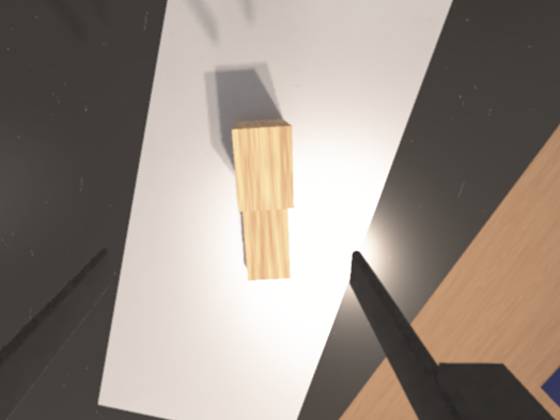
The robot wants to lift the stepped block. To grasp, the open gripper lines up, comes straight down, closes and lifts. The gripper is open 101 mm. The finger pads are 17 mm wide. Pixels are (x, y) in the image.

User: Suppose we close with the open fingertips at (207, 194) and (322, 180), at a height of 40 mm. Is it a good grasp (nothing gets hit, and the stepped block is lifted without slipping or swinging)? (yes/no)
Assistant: yes
